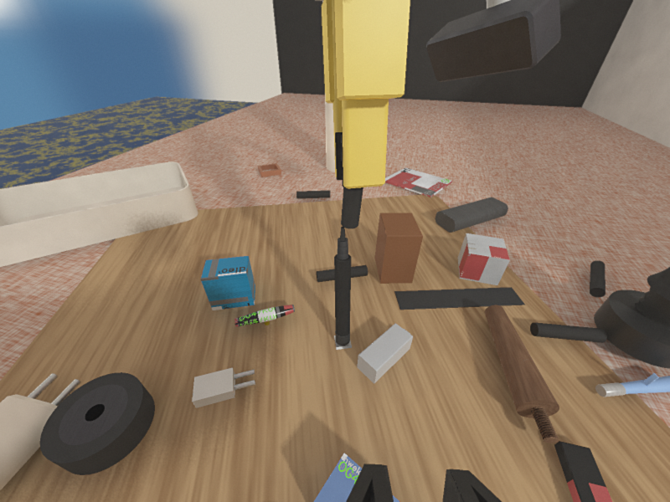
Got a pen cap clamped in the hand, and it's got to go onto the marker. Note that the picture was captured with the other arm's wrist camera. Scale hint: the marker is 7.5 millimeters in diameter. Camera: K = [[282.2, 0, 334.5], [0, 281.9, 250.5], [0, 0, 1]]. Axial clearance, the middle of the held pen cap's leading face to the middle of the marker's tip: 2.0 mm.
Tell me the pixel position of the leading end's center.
[349, 223]
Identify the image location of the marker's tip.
[342, 227]
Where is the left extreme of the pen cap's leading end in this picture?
[340, 223]
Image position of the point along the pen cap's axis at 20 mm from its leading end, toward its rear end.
[352, 195]
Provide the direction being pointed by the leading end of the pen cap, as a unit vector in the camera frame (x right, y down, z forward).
[-0.05, 0.75, 0.66]
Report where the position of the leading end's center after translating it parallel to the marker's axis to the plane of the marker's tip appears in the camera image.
[349, 226]
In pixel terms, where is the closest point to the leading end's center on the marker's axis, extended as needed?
[342, 224]
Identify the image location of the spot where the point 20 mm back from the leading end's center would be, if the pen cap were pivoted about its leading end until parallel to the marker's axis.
[350, 192]
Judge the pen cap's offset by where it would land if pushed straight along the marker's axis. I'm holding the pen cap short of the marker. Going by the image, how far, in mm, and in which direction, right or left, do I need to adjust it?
4.3 mm, left
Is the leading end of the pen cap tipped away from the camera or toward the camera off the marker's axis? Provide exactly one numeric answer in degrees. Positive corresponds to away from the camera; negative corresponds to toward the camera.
11
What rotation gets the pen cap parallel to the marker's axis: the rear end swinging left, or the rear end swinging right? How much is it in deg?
Left, 4°
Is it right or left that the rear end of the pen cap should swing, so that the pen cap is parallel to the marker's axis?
Left
